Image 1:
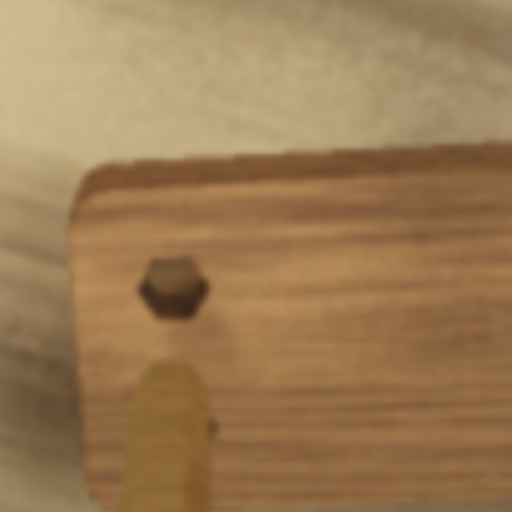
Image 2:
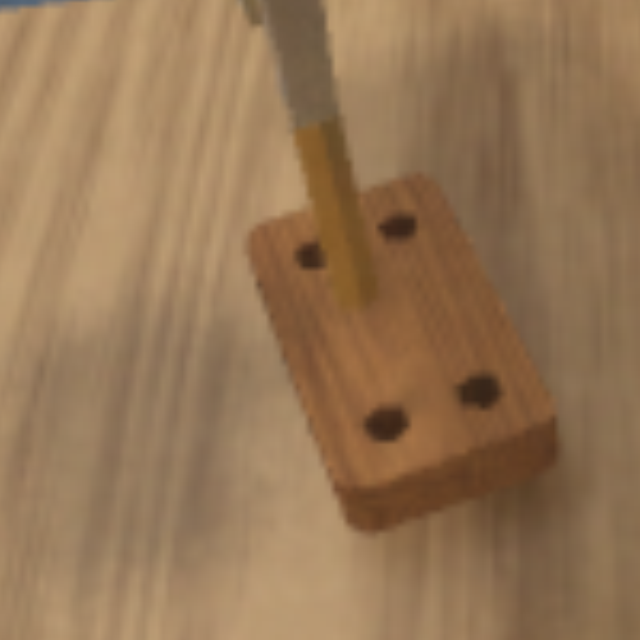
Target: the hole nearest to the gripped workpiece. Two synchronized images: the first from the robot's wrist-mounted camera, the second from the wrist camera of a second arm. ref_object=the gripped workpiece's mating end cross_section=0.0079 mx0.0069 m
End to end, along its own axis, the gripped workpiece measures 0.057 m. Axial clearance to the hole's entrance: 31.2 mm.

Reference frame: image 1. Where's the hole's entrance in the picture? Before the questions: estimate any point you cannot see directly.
[173, 289]

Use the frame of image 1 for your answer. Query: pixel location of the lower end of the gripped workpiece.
[170, 391]

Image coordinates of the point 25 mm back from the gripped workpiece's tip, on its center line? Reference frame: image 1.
[165, 497]

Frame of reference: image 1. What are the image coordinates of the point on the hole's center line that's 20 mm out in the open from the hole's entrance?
[170, 350]

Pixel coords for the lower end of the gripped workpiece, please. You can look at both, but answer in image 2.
[356, 296]

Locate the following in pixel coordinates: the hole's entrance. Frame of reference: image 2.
[386, 423]

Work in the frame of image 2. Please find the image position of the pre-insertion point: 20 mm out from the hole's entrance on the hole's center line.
[367, 345]

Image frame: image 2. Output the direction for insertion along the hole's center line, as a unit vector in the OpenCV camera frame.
[0.03, 0.63, 0.78]

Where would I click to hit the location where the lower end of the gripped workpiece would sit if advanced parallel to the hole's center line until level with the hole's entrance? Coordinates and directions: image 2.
[386, 422]

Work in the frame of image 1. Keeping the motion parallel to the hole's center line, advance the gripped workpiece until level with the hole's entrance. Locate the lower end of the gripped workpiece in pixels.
[175, 290]
